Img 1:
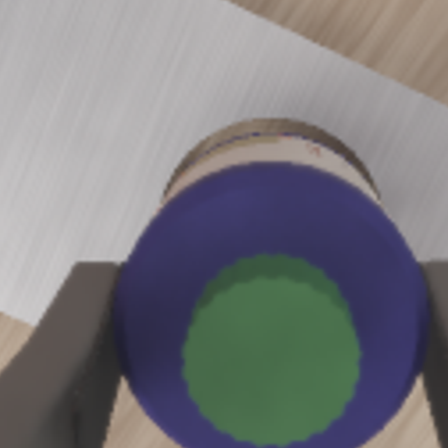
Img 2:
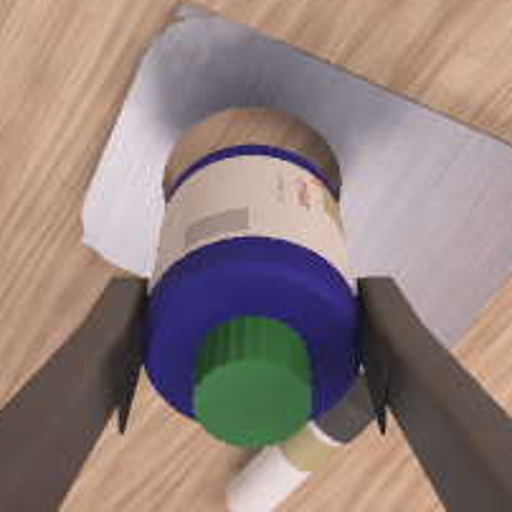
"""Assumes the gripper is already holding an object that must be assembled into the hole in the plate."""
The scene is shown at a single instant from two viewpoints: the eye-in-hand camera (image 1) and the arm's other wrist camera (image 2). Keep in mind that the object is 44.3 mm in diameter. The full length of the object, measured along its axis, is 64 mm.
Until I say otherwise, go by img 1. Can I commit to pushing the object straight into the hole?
Yes. It's lined up and straight, so push it straight in.
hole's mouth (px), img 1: (271, 232)
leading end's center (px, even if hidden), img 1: (271, 245)
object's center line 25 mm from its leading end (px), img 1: (271, 279)
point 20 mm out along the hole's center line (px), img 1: (271, 255)
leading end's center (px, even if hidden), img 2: (252, 219)
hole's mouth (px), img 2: (252, 189)
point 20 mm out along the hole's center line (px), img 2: (252, 229)
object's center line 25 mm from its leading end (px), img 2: (252, 277)
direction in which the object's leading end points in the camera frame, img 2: [0.00, -0.49, 0.87]
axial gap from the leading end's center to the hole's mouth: 14.2 mm
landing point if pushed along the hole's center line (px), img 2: (252, 191)
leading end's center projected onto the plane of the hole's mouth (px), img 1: (271, 229)
